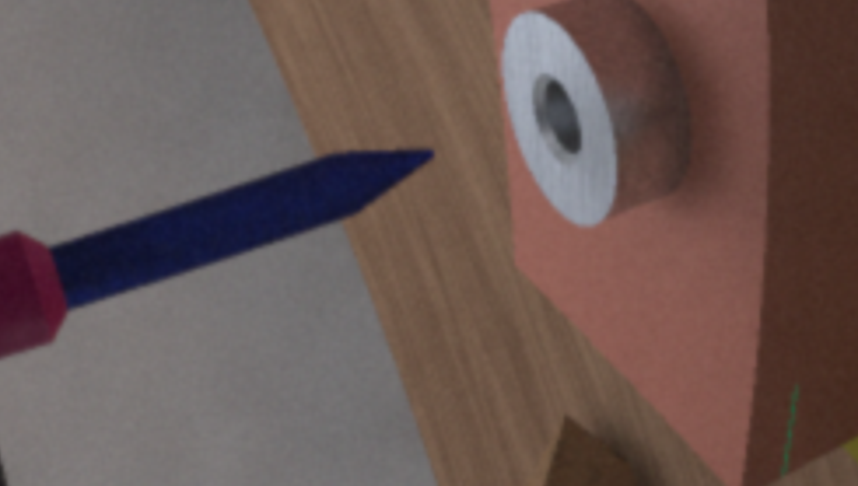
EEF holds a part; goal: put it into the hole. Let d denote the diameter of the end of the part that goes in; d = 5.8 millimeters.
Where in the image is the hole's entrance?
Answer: (556, 119)

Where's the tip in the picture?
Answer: (432, 152)

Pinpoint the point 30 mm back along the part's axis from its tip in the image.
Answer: (117, 259)

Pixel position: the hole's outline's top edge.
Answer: (544, 83)

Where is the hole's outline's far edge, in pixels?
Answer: (541, 125)

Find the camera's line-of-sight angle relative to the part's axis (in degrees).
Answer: 70°

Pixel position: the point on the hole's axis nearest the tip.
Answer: (455, 157)

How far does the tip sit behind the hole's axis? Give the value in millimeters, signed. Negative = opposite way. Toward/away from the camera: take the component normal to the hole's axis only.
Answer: +5.0

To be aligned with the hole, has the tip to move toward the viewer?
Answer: Yes
